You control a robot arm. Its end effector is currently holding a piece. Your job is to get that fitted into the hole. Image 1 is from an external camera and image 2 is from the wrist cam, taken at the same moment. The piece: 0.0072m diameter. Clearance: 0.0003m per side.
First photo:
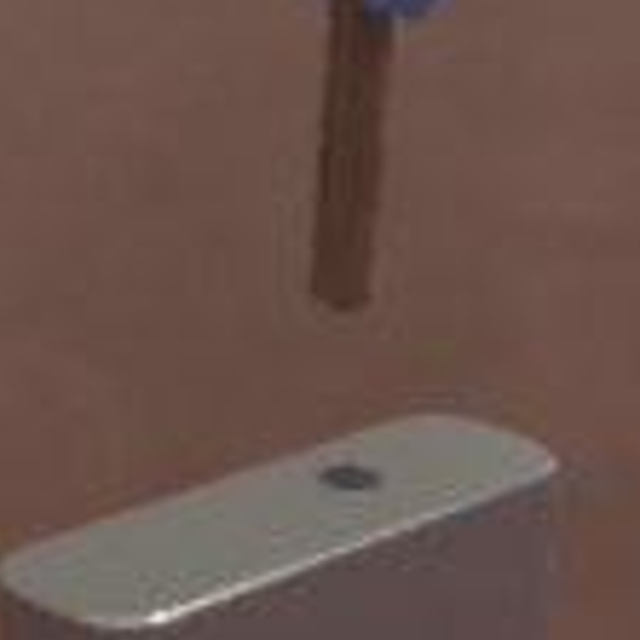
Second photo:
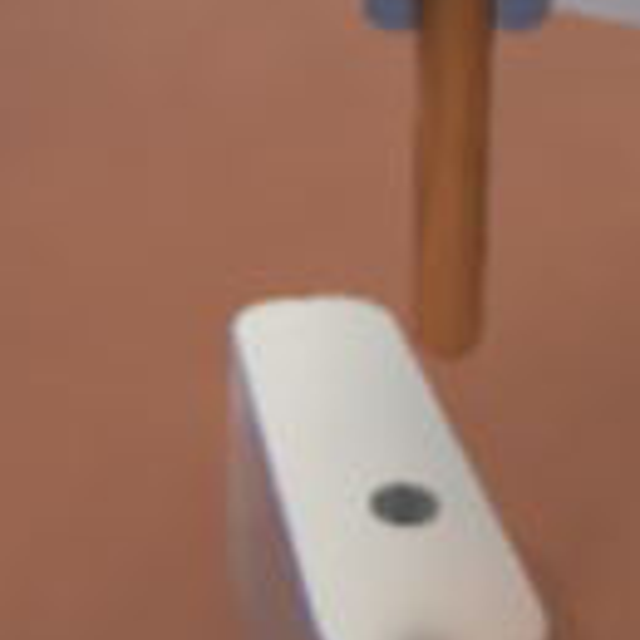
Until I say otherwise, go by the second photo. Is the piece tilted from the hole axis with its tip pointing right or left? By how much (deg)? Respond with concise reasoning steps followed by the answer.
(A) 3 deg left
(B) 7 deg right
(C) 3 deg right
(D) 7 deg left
Tip at [447, 347]
30 mm back along its center line: [453, 65]
If it were straight, that would be at [470, 63]
The difference has a component of 16.8 px left
At about 10.82 px/mm, that's 16.8 / 10.82 = 1.6 mm
Its top leans asin(1.6 / 30) = 3° that way, so its tip points right
=> C
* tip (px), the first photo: [339, 302]
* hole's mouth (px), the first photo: [349, 477]
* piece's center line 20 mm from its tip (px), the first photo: [352, 130]
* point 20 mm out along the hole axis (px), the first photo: [354, 305]
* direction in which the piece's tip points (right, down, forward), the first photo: [-0.06, 0.98, 0.19]
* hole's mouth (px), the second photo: [404, 504]
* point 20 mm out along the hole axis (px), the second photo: [416, 339]
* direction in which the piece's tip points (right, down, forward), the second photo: [0.01, 0.93, 0.38]
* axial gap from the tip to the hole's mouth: 19.3 mm
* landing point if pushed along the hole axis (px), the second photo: [434, 507]
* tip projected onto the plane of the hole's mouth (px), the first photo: [335, 468]
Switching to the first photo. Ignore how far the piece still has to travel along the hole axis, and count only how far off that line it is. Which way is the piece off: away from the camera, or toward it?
away
